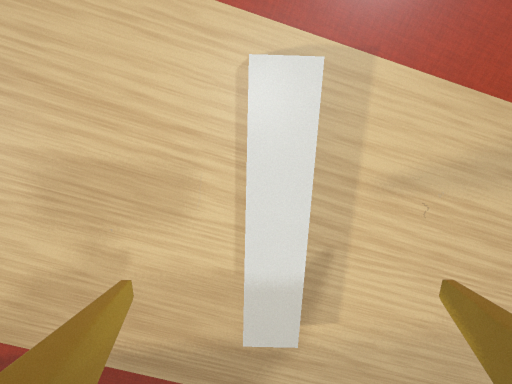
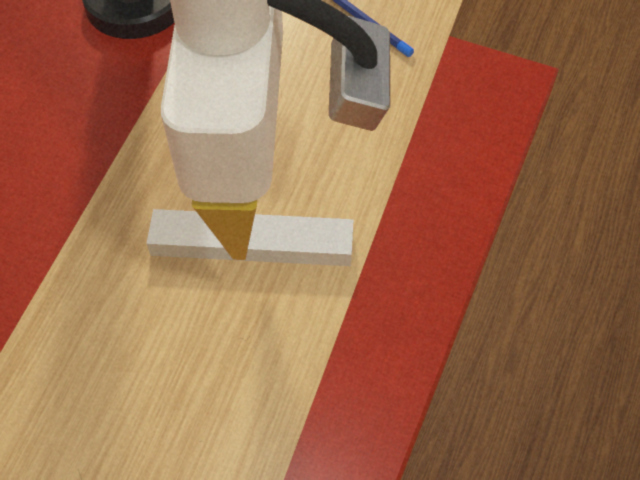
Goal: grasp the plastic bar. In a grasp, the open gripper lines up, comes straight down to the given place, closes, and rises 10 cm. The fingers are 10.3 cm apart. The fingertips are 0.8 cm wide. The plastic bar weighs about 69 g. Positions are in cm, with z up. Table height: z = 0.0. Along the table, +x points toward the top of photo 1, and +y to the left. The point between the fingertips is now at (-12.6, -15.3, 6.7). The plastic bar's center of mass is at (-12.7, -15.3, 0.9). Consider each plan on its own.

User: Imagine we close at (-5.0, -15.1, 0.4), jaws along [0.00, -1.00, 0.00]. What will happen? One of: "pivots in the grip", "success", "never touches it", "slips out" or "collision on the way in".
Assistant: success

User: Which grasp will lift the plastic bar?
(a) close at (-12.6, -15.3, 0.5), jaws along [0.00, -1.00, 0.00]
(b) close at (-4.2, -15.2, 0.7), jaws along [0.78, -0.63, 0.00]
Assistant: (a)

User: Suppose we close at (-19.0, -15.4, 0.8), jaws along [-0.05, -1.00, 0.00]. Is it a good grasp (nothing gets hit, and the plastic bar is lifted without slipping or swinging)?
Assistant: Yes

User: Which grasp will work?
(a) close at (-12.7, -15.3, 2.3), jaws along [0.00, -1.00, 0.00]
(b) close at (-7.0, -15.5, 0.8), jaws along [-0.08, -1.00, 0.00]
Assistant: (b)

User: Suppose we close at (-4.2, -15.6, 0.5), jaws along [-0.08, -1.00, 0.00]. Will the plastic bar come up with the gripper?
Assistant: No

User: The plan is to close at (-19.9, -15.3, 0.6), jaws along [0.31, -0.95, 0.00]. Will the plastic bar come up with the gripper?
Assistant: Yes

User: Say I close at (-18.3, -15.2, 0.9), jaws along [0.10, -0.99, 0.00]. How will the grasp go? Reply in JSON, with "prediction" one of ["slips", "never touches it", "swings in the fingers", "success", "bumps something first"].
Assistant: {"prediction": "success"}
